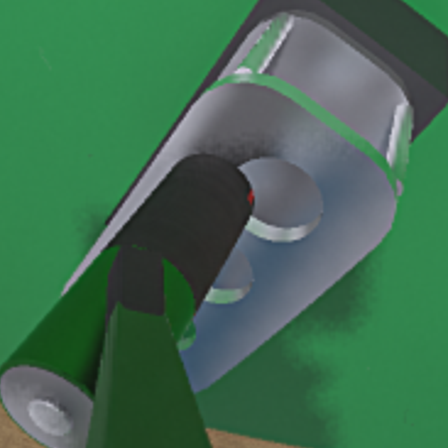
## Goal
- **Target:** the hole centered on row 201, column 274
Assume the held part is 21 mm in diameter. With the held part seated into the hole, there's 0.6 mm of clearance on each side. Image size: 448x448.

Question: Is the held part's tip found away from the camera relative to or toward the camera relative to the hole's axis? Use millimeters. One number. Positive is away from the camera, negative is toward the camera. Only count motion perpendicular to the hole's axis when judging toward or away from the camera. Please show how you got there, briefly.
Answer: Leading end at [210, 194], hole at [274, 201]
Gap along the axis ≈ 0.9 mm
Pushed straight in, it lands at [211, 192]
Its miss has a component of 21.5 px away from the camera
Scale that way ≈ 3.54 px/mm
Offset = 21.5 / 3.54 = 6.1 mm
Final answer: +6.1
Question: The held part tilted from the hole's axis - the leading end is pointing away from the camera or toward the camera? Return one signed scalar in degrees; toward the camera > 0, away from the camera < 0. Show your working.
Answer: Leading end at [210, 194]
50 mm back along its center line: [111, 333]
If it were straight, that would be at [113, 349]
The difference has a component of 12.3 px toward the camera
At about 3.43 px/mm, that's 12.3 / 3.43 = 3.6 mm
Its rear end leans asin(3.6 / 50) = 4° that way, so its leading end points away from the camera
Final answer: -4
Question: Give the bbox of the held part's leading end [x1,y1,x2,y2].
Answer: [167, 152, 254, 234]
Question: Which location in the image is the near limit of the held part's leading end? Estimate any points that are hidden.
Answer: [227, 159]
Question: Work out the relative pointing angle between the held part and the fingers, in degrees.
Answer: 26°
